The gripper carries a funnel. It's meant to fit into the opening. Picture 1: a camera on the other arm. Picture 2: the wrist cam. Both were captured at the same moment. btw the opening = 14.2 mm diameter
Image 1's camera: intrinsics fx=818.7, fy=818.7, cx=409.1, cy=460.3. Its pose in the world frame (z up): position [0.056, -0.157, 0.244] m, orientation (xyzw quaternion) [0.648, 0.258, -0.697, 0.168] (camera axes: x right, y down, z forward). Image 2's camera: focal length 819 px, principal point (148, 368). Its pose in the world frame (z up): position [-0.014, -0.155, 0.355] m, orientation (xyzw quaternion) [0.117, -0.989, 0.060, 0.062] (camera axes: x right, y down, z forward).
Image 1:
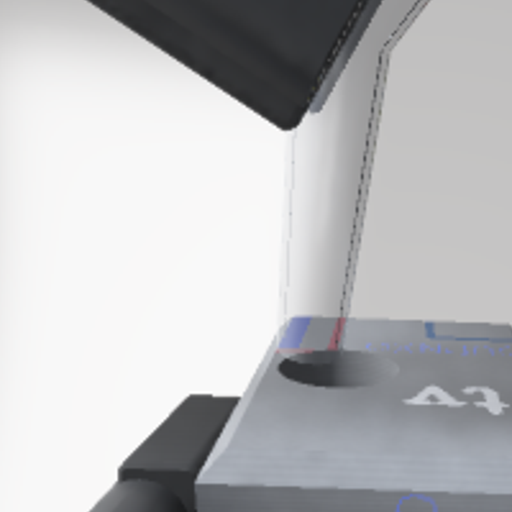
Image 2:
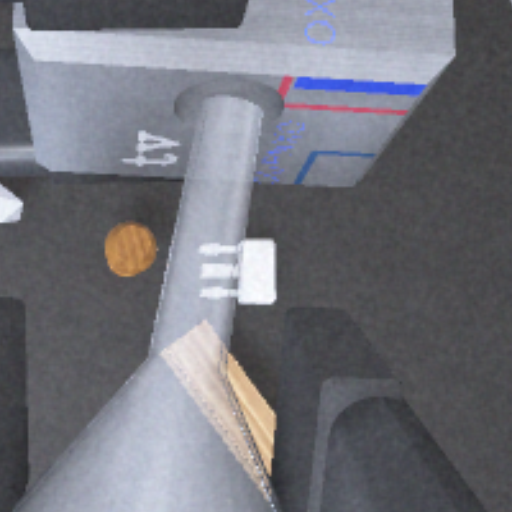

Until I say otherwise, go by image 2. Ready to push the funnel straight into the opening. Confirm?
No. Swing the funnel's back end 9° right and 6° towards the camera, pivoting on its leading end. Shift the funnel 3.4 mm away from the camera. Then guide it straight in.
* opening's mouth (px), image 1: (338, 367)
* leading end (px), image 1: (309, 349)
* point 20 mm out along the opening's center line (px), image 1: (339, 189)
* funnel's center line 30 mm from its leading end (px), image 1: (338, 68)
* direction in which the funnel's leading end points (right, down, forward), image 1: [-0.16, 0.83, 0.53]
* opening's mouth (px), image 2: (228, 107)
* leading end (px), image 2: (231, 109)
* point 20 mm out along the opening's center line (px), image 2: (226, 256)
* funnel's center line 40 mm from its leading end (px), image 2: (175, 427)
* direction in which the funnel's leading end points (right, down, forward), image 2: [0.18, -0.98, 0.07]
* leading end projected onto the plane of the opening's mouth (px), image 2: (231, 93)
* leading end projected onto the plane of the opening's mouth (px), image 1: (309, 366)
